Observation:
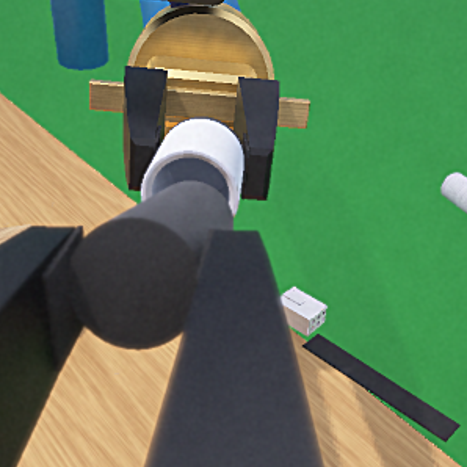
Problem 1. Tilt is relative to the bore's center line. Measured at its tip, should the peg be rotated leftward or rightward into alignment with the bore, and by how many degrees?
Leftward, 5.3°
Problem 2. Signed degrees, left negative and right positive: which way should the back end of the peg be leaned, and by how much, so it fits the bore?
+5.3°
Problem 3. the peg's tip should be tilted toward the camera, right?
yes
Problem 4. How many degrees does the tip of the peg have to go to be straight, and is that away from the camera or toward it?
12.9°, toward the camera
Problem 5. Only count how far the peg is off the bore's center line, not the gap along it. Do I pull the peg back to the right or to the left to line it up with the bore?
left
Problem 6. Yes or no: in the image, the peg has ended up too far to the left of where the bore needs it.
No
